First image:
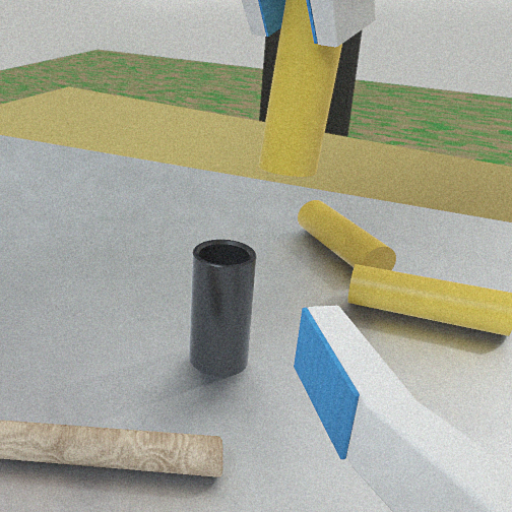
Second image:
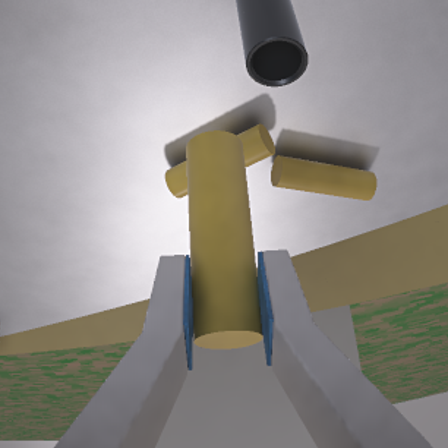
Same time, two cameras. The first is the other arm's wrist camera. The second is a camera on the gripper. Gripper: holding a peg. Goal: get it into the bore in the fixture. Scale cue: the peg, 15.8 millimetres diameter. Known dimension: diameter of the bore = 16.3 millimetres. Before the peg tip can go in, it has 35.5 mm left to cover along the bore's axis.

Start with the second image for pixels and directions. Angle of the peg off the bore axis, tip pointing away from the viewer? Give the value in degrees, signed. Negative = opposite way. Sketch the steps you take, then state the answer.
If it were straight, the peg would be seen about 46° from end-on
It's seen about 54° from end-on
Its back end leans 54 - 46 = 8° away from the viewer, so its tip points toward the viewer
=> -8
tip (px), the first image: (286, 168)
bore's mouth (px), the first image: (224, 252)
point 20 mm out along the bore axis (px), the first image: (227, 196)
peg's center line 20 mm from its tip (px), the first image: (299, 98)
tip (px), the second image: (214, 148)
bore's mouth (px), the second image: (277, 63)
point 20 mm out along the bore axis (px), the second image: (286, 103)
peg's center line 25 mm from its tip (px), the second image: (220, 228)
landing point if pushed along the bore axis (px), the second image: (209, 70)
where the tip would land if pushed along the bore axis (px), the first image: (276, 278)
